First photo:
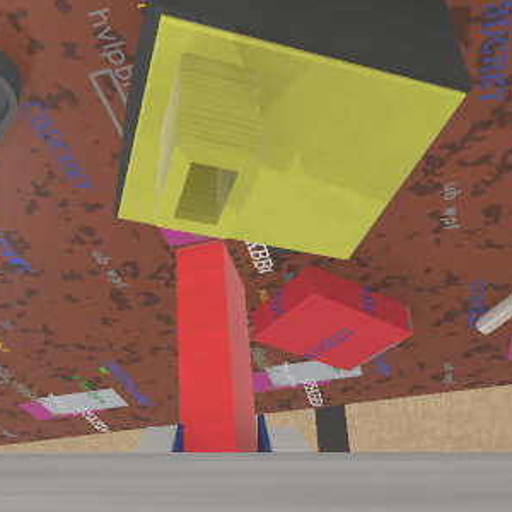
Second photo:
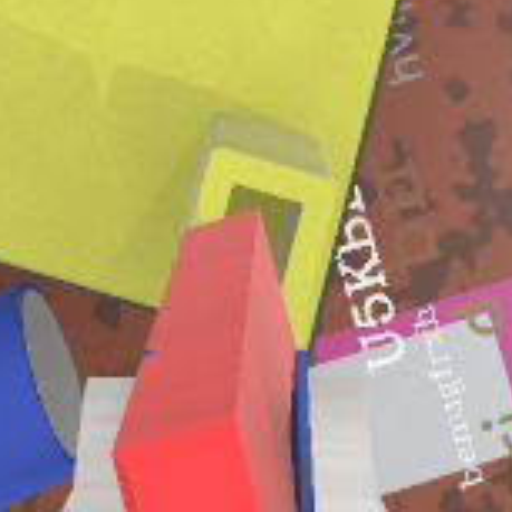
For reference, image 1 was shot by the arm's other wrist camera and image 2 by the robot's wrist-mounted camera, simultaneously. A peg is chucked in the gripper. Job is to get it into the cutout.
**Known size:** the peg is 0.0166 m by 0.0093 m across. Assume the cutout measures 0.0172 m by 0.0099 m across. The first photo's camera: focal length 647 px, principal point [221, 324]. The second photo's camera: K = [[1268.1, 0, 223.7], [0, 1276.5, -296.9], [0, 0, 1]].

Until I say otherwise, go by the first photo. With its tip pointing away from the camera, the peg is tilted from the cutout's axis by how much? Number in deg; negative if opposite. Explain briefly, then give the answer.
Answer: If it were straight, the peg would be seen about 52° from end-on
It's seen about 54° from end-on
Its back end leans 54 - 52 = 2° further from the camera, so its tip points nearer to the camera
Answer: -2
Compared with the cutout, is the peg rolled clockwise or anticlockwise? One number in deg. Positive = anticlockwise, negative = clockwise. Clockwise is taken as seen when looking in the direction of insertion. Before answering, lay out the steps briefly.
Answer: Across its tip, its midline runs from [195, 268] to [228, 261]
Matched to the cutout, that would run from [194, 262] to [227, 266]
So it's rolled about 32° anticlockwise
Answer: 32
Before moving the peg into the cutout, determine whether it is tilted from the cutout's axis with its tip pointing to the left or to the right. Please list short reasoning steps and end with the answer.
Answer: Tip at [211, 264]
30 mm back along its center line: [219, 401]
If it were straight, that would be at [210, 400]
The difference has a component of 9.1 px to the right
At about 5.67 px/mm, that's 9.1 / 5.67 = 1.6 mm
Its back end leans asin(1.6 / 30) = 3° that way, so its tip points to the left
Answer: Left
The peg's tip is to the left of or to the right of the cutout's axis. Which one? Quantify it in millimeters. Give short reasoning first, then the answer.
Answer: Tip at [211, 264], cutout at [204, 195]
Gap along the axis ≈ 17.2 mm
Pushed straight in, it lands at [212, 200]
Its miss has a component of 7.5 px to the right
Scale that way ≈ 4.67 px/mm
Offset = 7.5 / 4.67 = 1.6 mm
Answer: 1.6 mm right
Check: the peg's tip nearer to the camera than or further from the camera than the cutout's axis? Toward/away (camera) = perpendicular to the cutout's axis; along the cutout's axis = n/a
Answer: Further
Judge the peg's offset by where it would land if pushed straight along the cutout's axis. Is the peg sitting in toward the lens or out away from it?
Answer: out
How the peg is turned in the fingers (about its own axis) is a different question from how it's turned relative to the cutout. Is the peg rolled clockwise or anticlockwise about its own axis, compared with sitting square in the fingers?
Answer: Anticlockwise
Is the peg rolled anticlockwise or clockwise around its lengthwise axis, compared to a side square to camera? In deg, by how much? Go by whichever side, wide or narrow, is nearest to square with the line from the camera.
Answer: 15 degrees anticlockwise
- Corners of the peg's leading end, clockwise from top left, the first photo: [183, 247], [218, 239], [237, 280], [205, 286]
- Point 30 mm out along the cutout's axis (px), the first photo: [202, 313]
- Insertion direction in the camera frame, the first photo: [0.00, -0.85, 0.53]
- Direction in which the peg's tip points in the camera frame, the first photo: [-0.05, -0.86, 0.52]
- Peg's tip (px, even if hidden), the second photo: [241, 285]
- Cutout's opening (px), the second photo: [251, 257]
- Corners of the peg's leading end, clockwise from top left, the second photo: [198, 233], [252, 218], [285, 338], [230, 354]
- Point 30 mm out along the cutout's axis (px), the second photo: [256, 336]
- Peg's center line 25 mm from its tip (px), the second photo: [231, 357]
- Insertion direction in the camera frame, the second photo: [0.00, 0.14, 0.99]
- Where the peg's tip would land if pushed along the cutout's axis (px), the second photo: [239, 245]
